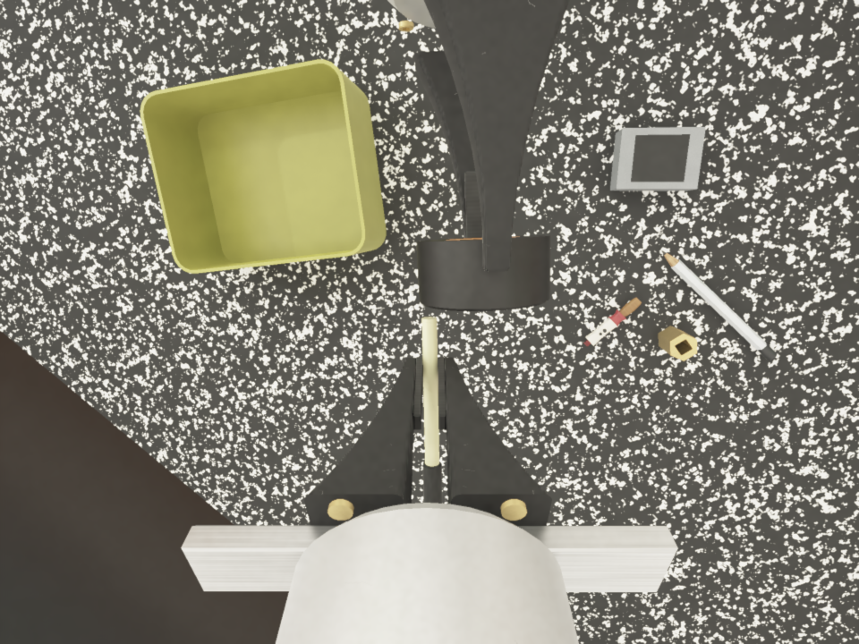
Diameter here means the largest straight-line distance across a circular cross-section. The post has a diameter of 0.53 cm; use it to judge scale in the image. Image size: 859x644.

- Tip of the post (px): [429, 318]
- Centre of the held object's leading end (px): [483, 300]
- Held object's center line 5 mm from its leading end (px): [483, 285]
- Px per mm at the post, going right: 2.8
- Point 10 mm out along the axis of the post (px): [428, 290]
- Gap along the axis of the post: 8 mm
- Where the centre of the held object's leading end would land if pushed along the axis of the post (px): [483, 323]

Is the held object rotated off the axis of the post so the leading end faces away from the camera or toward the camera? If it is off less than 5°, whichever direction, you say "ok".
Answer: ok

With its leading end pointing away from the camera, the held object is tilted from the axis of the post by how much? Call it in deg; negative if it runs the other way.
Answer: 1

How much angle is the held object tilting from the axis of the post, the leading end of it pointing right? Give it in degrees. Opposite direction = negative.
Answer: 1

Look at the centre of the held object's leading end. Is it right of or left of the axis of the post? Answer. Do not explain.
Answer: Right

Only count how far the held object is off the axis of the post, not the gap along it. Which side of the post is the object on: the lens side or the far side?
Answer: the lens side

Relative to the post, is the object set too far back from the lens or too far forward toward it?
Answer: Too far forward toward the lens, 10 mm.
